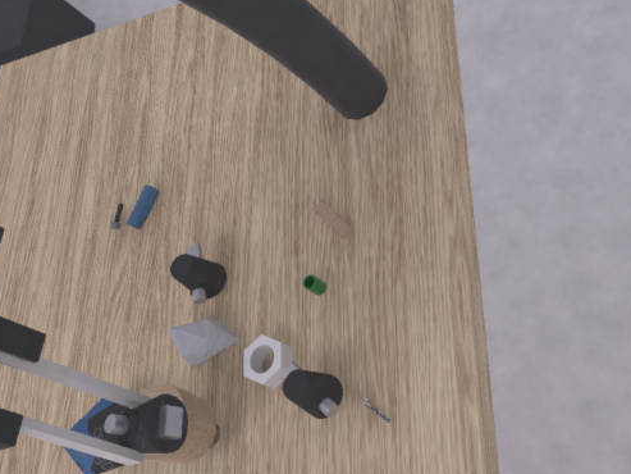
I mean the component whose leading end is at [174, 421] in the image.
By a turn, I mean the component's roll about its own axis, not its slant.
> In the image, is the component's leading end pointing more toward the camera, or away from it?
Toward

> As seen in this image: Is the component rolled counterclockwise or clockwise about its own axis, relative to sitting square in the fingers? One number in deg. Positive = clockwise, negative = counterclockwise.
-7.6

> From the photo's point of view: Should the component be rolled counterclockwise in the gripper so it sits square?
No

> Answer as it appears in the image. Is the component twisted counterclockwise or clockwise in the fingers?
Counterclockwise
